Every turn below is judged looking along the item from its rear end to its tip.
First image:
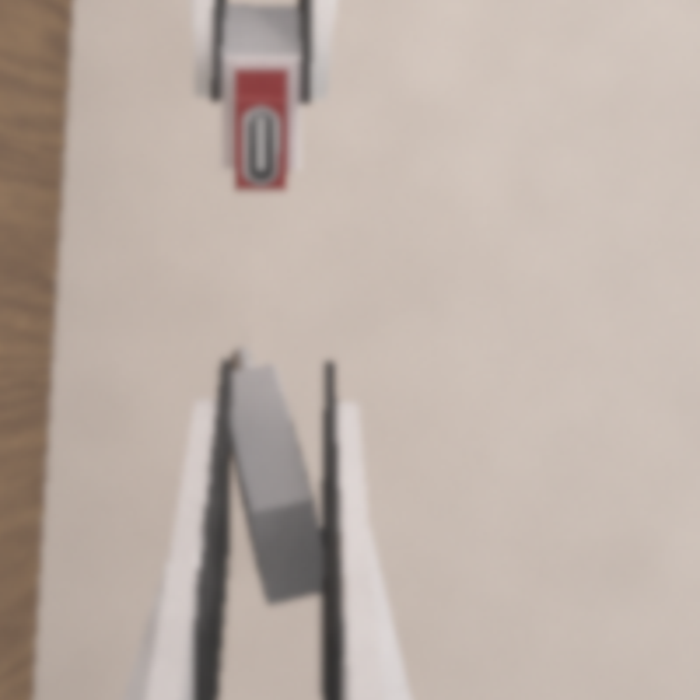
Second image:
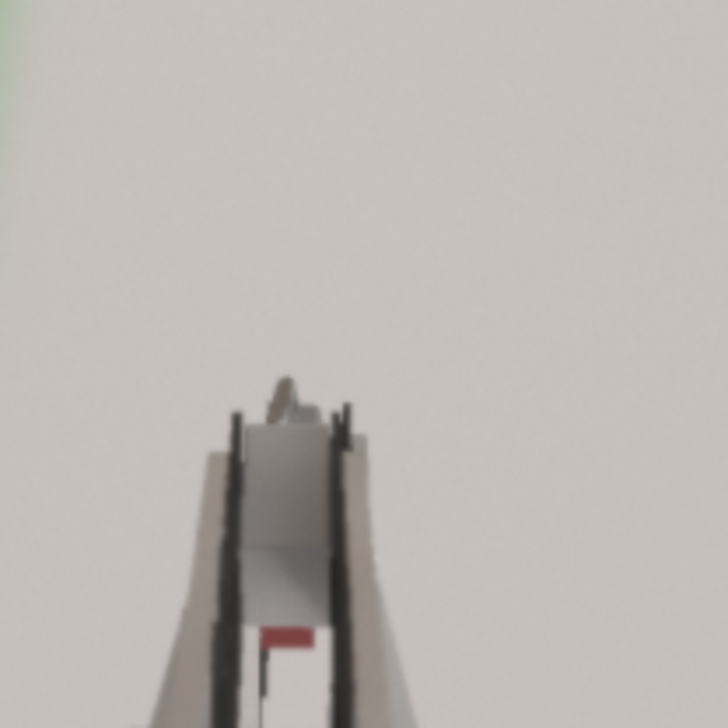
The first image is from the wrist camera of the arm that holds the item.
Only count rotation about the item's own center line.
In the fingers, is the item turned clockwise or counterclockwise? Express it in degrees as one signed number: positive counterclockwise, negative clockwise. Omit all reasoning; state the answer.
9
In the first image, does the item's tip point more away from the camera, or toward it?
Away
